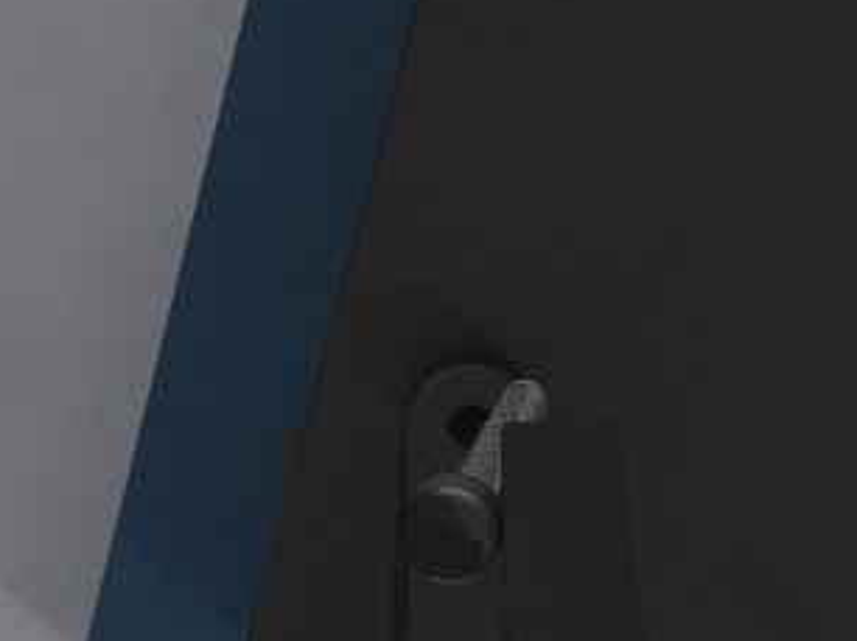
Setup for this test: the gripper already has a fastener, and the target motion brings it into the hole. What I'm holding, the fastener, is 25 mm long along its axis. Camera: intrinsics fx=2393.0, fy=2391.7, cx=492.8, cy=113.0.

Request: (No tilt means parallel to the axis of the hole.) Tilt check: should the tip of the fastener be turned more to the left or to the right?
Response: left

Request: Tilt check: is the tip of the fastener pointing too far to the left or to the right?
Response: right

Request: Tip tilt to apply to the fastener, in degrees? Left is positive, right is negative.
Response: +11°

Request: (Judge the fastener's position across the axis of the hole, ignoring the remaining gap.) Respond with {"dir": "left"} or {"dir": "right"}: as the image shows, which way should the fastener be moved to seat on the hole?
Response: {"dir": "left"}

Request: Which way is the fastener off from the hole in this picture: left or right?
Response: right

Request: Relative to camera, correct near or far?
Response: Far
